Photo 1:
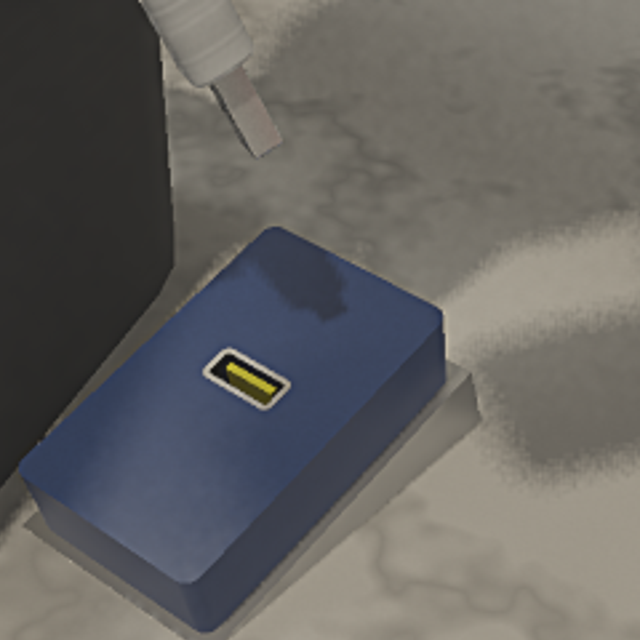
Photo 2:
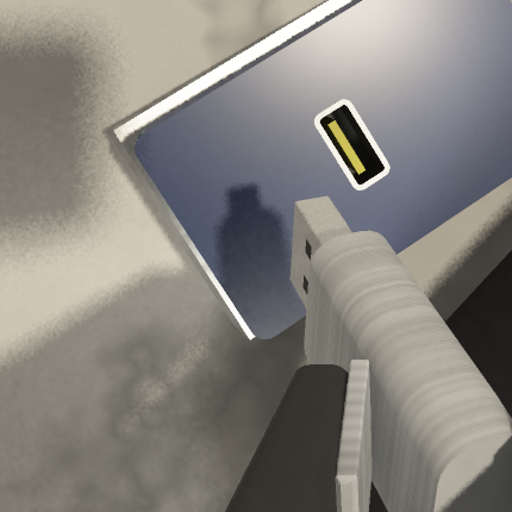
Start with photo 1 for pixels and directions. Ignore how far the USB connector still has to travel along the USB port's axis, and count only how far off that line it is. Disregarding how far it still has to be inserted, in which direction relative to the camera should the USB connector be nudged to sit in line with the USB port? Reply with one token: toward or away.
toward
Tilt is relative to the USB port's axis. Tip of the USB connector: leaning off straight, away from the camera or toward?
Toward
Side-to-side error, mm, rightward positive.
10 mm
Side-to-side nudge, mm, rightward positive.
-10 mm
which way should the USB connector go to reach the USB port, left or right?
left
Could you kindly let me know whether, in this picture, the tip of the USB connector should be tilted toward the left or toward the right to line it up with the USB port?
The tip should be tilted toward the left.
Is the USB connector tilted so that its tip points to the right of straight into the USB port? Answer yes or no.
yes
